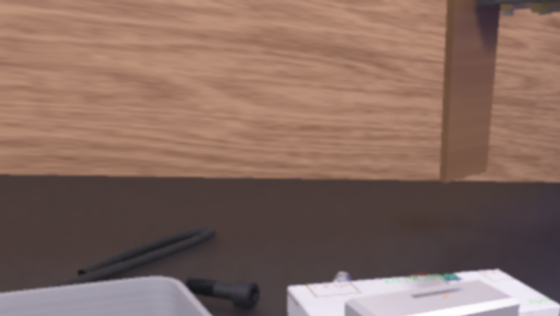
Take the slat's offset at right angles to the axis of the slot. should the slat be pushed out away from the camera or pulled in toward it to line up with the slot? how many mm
pulled in toward the camera, 3 mm
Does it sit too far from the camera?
Yes.
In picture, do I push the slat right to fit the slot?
No
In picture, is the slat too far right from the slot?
Yes
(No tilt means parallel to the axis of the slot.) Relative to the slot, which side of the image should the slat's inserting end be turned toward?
Left
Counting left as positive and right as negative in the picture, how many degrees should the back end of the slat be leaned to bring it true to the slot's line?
-3°
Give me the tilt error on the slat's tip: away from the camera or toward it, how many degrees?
Away from the camera, 6°
